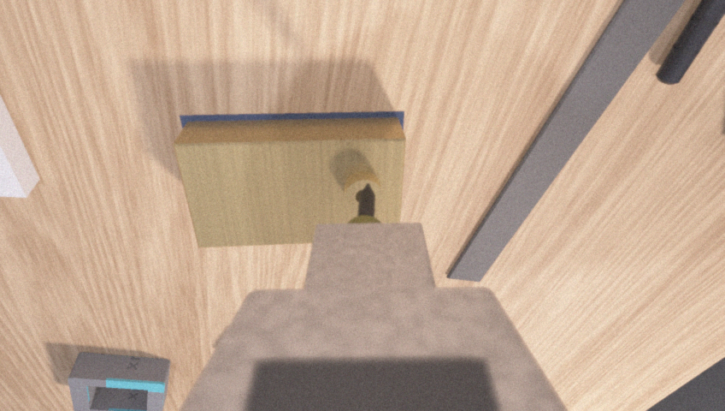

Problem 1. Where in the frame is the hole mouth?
(364, 196)
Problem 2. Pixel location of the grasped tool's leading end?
(368, 184)
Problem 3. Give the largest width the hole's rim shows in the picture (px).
17 px
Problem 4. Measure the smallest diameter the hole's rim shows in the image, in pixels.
15 px
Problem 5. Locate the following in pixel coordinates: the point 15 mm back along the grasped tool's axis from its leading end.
(365, 217)
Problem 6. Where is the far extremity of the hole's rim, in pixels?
(365, 203)
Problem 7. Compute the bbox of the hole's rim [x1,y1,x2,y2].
[355, 189, 372, 203]
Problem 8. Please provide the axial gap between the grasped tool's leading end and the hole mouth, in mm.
1 mm
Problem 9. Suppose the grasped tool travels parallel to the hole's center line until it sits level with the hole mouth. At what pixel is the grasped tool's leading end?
(367, 181)
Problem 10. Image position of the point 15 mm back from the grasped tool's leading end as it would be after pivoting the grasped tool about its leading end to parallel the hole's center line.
(373, 216)
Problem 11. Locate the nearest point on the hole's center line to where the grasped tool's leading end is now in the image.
(364, 199)
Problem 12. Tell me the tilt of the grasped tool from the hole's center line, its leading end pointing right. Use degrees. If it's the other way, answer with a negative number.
7
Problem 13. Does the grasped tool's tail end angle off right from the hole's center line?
No
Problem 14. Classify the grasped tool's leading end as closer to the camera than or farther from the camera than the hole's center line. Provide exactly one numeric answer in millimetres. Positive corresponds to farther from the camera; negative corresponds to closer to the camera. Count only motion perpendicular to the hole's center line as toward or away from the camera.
-5
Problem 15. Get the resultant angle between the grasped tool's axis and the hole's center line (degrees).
7 degrees
